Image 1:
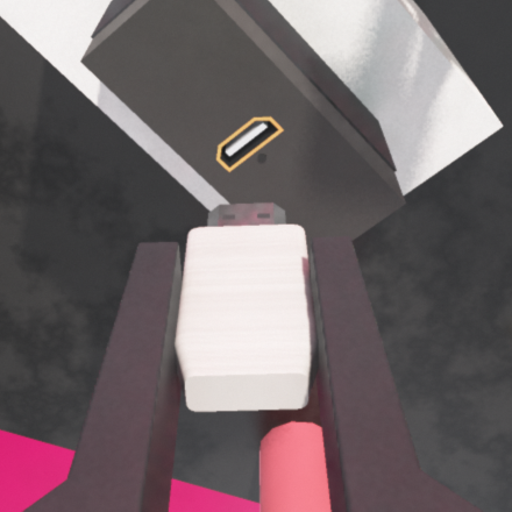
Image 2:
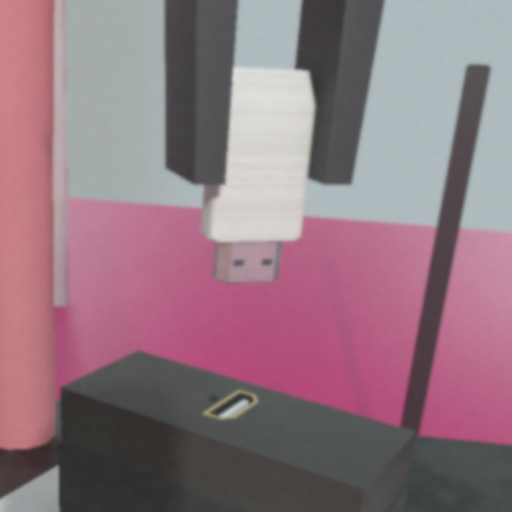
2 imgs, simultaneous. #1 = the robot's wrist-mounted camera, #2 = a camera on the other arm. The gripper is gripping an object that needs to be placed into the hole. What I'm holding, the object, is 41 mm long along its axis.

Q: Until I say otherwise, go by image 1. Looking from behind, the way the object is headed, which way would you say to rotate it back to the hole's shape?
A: Counterclockwise.

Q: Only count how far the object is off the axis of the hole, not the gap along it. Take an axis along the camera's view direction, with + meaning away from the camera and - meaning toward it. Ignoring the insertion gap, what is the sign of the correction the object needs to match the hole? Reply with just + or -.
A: +

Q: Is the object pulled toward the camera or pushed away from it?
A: pulled
